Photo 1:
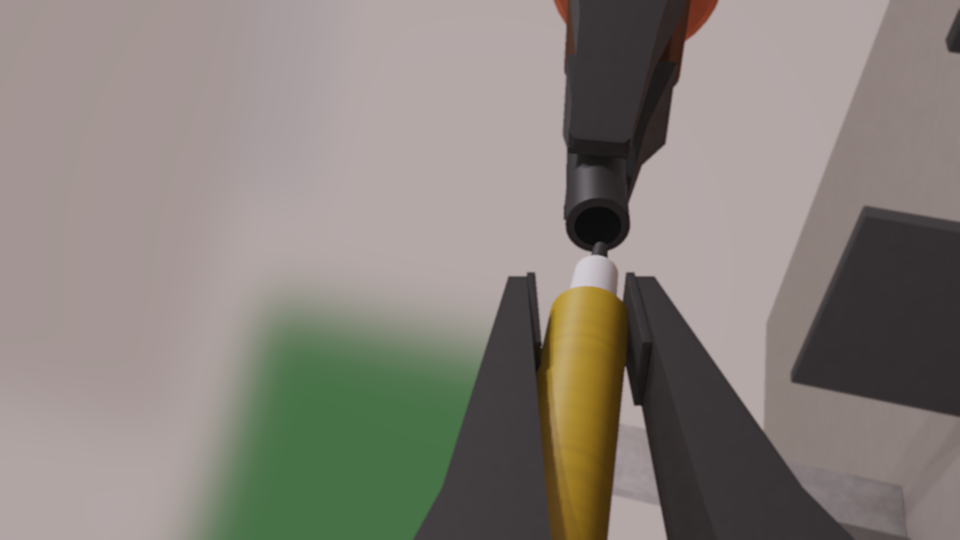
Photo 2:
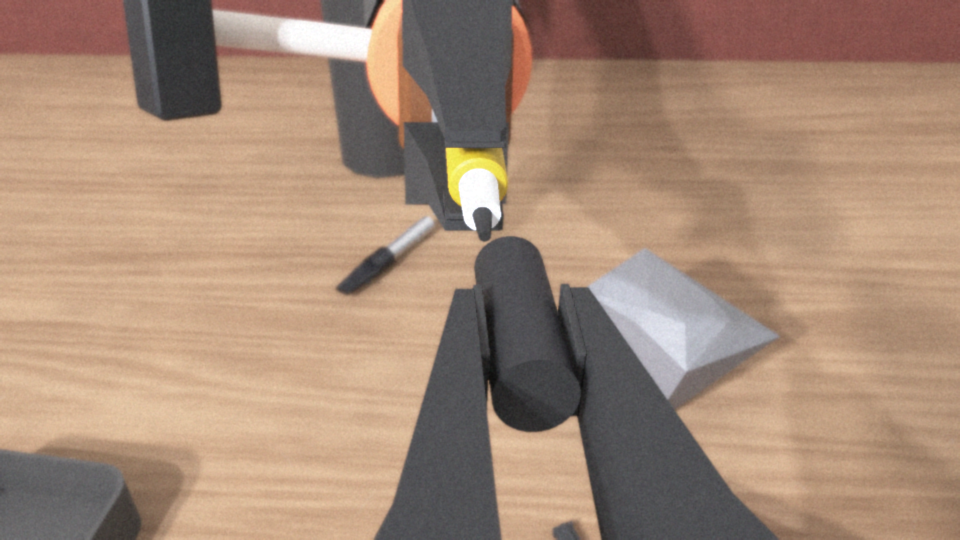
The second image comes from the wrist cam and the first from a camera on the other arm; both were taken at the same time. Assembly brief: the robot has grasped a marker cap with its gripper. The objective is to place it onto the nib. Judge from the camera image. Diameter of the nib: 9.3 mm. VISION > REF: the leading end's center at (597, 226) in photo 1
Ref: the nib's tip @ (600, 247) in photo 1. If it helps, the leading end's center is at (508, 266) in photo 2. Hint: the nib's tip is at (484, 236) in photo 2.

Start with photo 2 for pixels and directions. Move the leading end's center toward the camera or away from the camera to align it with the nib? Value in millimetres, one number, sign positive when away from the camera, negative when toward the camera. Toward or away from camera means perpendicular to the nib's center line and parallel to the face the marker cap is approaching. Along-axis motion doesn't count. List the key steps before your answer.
Photo 2: leading end at (508, 266), nib at (484, 236)
Photo 1: leading end at (597, 226), nib at (600, 247)
Let g be the gap along the axis, d the offset away from photo 2's camera, and s the offset to the right in photo 2
s ≈ 4.1 mm
In photo 2 it looks 6.7 mm out along the axis: 0.54 g + 0.84 d - 0.02 s = 6.7
In photo 1 it looks -1.4 mm across the axis (right is positive): 0.99 d - 0.11 s = -1.4
Solving: g = 14.1 mm, d = -1.0 mm
So: 1.0

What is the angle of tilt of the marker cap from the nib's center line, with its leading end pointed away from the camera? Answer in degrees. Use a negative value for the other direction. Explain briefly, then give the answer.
Leading end at (508, 266)
30 mm back along its center line: (525, 346)
If it were straight, that would be at (523, 362)
The difference has a component of 14.4 px toward the camera
At about 4.36 px/mm, that's 14.4 / 4.36 = 3.3 mm
Its rear end leans asin(3.3 / 30) = 6° that way, so its leading end points away from the camera
So: 6

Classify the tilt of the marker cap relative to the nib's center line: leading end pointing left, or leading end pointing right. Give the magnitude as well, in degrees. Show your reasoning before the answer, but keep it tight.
Leading end at (508, 266)
30 mm back along its center line: (525, 346)
If it were straight, that would be at (523, 362)
The difference has a component of 3.6 px right
At about 5.72 px/mm, that's 3.6 / 5.72 = 0.6 mm
Its rear end leans asin(0.6 / 30) = 1° that way, so its leading end points left
So: 1 degree left
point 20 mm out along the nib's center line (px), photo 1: (608, 198)
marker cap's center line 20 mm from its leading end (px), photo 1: (595, 181)
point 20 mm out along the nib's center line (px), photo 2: (491, 289)
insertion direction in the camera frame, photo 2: [-0.06, -0.57, 0.82]
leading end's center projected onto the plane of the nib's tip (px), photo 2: (502, 230)
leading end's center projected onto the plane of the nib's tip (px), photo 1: (591, 262)

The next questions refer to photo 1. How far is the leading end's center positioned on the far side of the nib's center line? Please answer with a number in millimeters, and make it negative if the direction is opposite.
4.0

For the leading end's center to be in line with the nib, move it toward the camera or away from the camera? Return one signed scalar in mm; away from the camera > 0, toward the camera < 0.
-4.0
